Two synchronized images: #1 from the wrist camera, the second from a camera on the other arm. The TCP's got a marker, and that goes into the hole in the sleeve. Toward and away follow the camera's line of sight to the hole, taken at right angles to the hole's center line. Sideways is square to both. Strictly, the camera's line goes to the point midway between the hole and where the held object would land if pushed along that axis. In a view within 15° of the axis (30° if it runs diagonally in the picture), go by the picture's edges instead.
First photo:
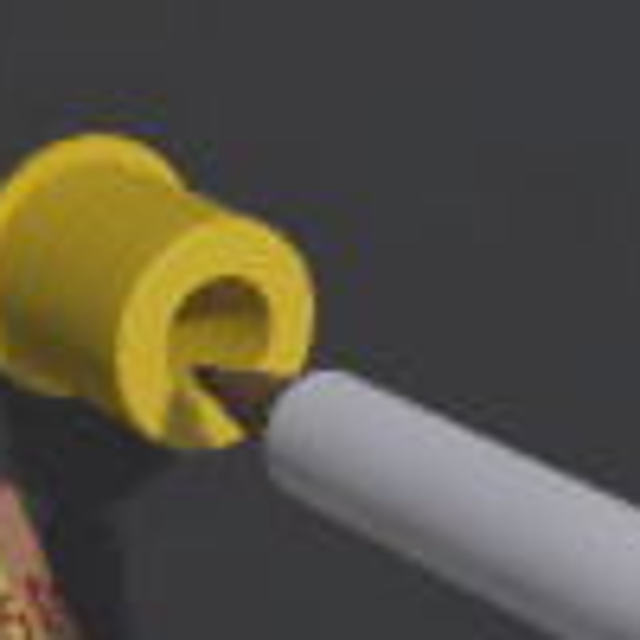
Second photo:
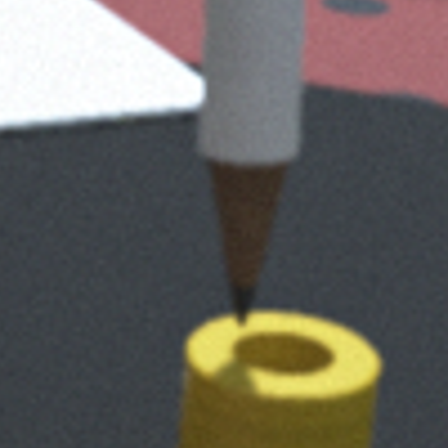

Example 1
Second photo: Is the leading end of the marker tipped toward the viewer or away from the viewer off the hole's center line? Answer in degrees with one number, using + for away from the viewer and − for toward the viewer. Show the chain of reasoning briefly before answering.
Leading end at (241, 324)
30 mm back along its center line: (252, 65)
If it were straight, that would be at (265, 72)
The difference has a component of 6.0 px away from the viewer
At about 2.95 px/mm, that's 6.0 / 2.95 = 2.0 mm
Its back end leans asin(2.0 / 30) = 4° that way, so its leading end points toward the viewer
Answer: -4
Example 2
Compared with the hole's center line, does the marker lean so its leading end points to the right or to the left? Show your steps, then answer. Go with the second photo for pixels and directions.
Leading end at (241, 324)
30 mm back along its center line: (252, 65)
If it were straight, that would be at (265, 72)
The difference has a component of 14.4 px to the left
At about 9.15 px/mm, that's 14.4 / 9.15 = 1.6 mm
Its back end leans asin(1.6 / 30) = 3° that way, so its leading end points to the right
Answer: Right
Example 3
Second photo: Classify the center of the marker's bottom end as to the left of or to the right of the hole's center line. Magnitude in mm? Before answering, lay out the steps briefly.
Leading end at (241, 324), hole at (283, 353)
Gap along the axis ≈ 3.1 mm
Pushed straight in, it lands at (239, 349)
Its miss has a component of 44.4 px to the left
Scale that way ≈ 8.89 px/mm
Offset = 44.4 / 8.89 = 5.0 mm
Answer: Left, 5.0 mm
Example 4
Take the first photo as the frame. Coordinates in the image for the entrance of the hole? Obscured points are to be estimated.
(219, 338)
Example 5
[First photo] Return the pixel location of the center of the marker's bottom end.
(194, 370)
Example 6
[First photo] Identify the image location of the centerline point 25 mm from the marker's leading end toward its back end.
(351, 450)
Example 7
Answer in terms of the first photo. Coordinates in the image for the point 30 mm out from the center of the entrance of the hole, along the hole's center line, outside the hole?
(427, 445)
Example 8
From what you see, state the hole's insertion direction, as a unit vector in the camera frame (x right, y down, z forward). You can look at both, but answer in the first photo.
[-0.71, -0.23, 0.66]
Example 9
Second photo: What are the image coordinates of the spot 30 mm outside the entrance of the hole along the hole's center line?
(308, 102)
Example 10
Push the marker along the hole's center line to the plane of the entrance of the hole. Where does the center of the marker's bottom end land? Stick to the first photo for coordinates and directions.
(174, 359)
